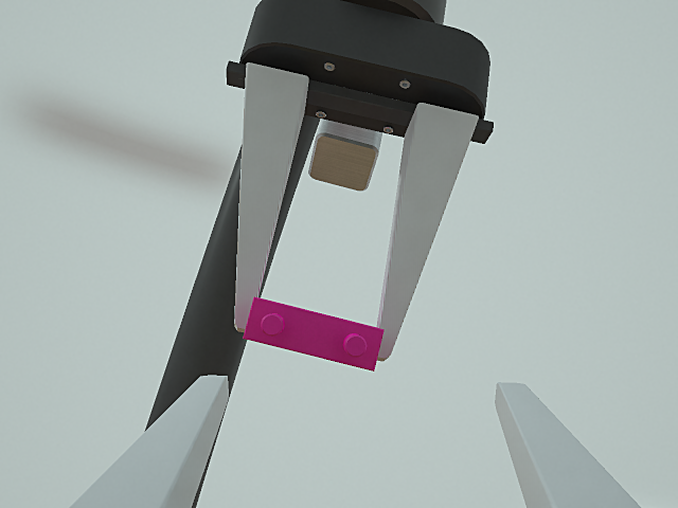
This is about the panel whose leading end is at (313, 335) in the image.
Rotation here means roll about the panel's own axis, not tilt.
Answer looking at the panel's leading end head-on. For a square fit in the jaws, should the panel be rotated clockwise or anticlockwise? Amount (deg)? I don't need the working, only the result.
2° anticlockwise

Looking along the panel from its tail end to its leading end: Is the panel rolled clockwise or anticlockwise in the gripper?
Anticlockwise

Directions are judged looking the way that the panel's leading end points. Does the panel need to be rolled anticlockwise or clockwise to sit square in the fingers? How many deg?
2° clockwise
